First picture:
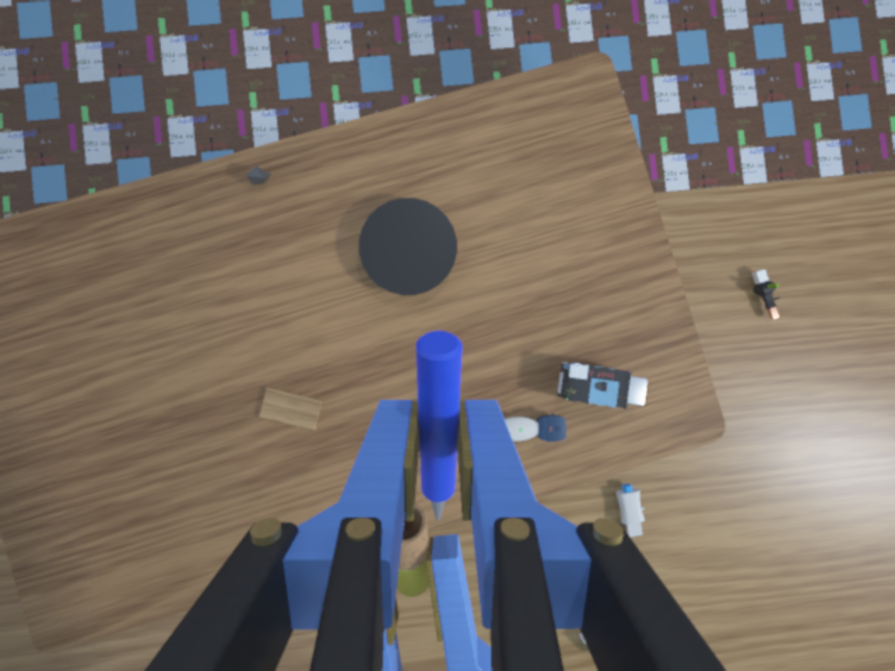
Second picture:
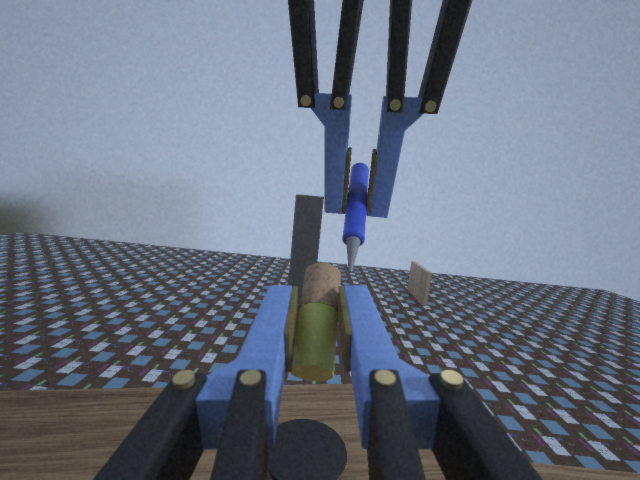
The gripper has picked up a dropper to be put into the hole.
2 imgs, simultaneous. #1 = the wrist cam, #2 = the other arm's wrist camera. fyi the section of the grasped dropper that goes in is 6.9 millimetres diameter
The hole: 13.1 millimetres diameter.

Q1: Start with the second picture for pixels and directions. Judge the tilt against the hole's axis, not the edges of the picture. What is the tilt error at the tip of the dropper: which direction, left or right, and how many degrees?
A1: Left, 2°
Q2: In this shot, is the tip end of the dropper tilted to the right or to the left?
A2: It's tilted to the left.
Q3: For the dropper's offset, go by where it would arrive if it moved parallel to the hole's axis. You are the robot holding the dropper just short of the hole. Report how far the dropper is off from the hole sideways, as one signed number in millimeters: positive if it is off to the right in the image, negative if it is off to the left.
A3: +12.0 mm
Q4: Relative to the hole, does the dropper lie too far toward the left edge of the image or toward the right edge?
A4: It lies too far toward the right edge.
